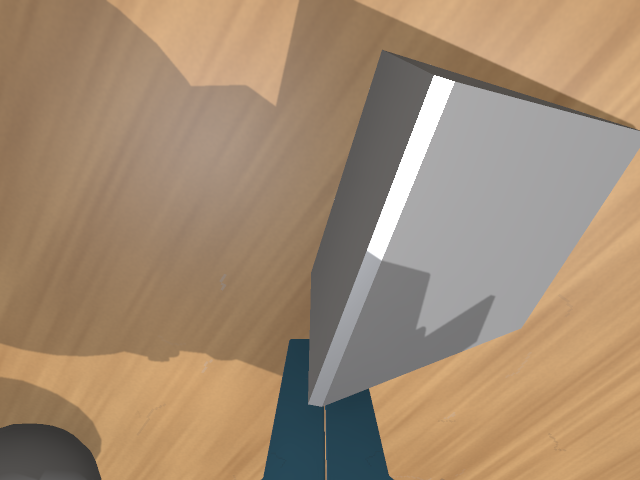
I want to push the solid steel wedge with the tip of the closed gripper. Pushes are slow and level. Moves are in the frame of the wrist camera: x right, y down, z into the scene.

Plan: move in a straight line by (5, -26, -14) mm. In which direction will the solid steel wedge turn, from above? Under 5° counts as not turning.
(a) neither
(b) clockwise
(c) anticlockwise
b
